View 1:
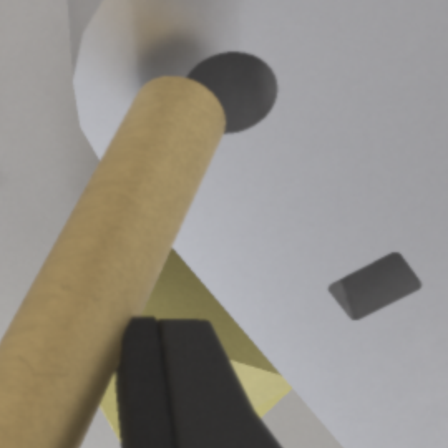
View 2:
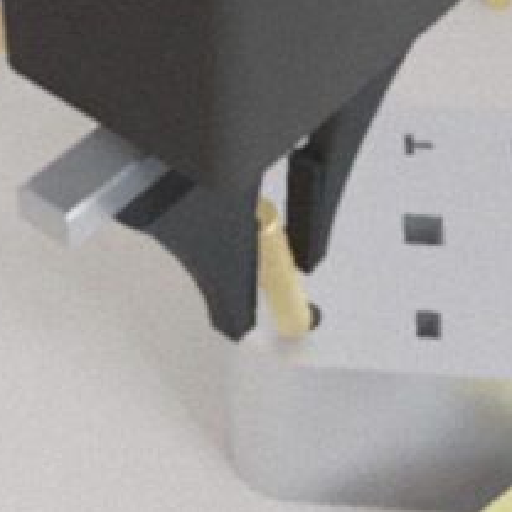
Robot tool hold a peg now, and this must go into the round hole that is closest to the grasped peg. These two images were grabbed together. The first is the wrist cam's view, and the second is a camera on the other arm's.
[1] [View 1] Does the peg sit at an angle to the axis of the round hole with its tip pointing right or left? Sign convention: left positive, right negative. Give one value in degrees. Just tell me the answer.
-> -21
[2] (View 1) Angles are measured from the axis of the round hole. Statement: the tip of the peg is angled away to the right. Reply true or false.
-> true
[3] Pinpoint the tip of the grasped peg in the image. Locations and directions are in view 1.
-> (179, 114)
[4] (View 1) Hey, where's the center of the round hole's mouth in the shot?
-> (229, 93)
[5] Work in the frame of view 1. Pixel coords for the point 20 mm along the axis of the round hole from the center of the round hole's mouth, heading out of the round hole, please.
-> (271, 277)
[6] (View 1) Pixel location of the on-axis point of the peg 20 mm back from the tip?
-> (84, 303)
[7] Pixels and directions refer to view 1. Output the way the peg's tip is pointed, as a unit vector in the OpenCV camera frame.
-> [0.36, -0.62, 0.69]
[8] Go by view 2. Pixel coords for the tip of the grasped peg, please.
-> (292, 319)
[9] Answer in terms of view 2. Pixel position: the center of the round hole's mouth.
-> (304, 316)
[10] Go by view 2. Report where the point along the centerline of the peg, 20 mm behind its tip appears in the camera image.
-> (277, 277)
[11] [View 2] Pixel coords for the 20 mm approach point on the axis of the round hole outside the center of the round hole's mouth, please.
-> (312, 240)
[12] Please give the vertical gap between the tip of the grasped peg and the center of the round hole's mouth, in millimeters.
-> 3
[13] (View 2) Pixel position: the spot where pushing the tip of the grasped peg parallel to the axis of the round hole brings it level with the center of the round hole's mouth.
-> (291, 329)
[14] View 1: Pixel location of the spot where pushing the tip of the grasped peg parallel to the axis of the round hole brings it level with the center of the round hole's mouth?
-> (176, 94)
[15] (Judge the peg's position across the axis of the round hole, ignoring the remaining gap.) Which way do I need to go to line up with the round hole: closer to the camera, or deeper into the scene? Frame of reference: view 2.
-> Deeper into the scene.
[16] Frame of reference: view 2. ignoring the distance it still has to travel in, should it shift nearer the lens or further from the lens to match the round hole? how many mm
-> further from the lens, 3 mm
